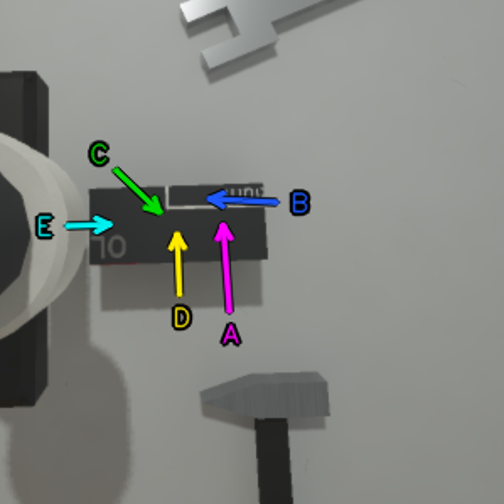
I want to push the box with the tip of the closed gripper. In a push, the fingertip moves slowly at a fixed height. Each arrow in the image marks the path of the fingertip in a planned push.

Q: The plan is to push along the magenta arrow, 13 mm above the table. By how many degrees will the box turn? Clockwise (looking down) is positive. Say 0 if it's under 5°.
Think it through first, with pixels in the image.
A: The push goes from (229, 311) to (223, 225).
In the image, it goes mostly up.
The center of mass is at (175, 223).
The push's line passes right of the center of mass.
Pushing up, right of the center of mass, turns it counterclockwise.
Answer: -28
